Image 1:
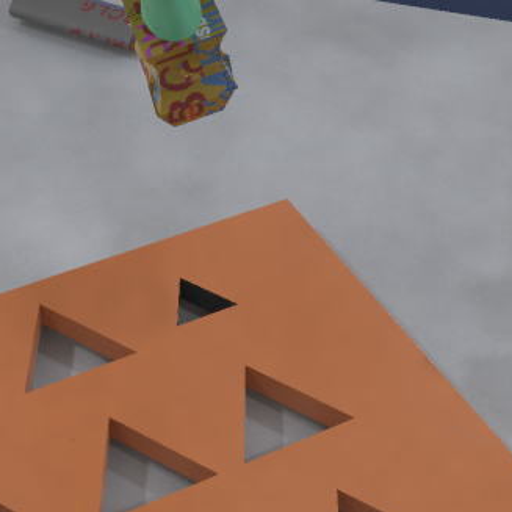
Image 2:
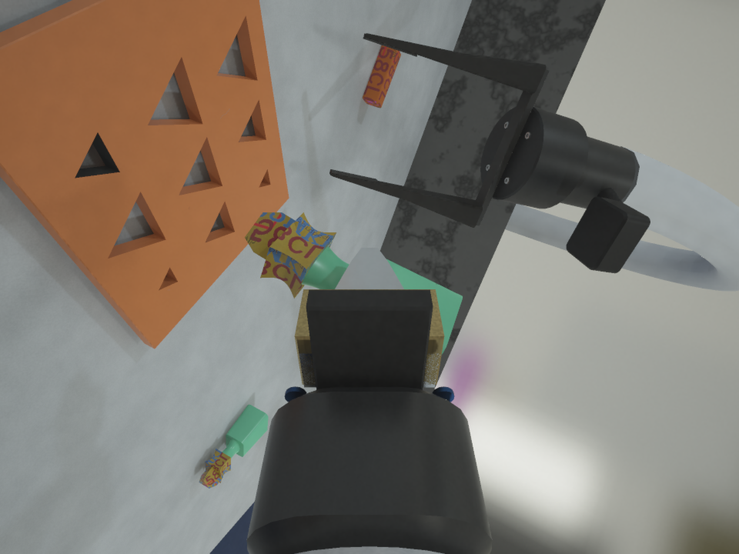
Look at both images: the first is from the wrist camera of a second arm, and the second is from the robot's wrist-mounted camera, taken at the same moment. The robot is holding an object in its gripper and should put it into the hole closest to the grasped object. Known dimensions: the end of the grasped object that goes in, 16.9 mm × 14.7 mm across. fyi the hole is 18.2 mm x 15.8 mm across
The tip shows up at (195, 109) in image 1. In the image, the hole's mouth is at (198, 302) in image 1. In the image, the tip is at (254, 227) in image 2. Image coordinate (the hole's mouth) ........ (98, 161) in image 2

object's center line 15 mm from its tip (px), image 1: (181, 51)
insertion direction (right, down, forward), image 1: [-0.02, 0.60, 0.80]
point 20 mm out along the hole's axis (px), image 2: (140, 179)
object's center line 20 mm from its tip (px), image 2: (303, 257)
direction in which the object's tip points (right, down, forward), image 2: [-0.85, -0.52, 0.00]
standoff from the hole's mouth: 63.8 mm
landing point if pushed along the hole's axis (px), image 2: (116, 167)
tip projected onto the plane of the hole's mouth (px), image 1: (185, 321)

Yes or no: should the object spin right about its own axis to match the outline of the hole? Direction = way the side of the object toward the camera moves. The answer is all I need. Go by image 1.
yes

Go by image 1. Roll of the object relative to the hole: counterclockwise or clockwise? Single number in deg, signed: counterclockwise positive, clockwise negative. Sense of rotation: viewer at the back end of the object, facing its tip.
-13

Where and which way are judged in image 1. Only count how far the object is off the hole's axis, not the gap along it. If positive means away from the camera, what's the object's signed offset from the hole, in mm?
-7.4 mm

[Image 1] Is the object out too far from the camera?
No

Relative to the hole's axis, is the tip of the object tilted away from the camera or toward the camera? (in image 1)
away

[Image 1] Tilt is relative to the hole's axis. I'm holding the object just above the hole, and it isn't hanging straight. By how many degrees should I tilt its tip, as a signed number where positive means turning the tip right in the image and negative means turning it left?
-13°

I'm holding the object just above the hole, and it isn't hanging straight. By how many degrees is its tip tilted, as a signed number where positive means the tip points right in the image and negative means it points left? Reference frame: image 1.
13°

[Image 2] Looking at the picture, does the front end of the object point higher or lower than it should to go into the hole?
higher

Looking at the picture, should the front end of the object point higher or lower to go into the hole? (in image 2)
lower
